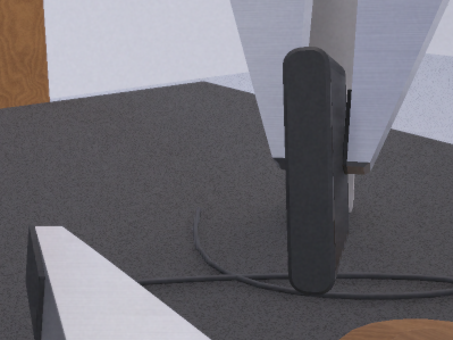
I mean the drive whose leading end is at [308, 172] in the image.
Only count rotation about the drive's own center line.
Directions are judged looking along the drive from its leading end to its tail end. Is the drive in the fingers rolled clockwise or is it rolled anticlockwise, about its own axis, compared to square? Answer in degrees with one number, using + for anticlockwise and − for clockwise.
+4
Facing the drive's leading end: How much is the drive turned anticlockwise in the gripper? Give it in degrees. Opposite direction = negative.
+4
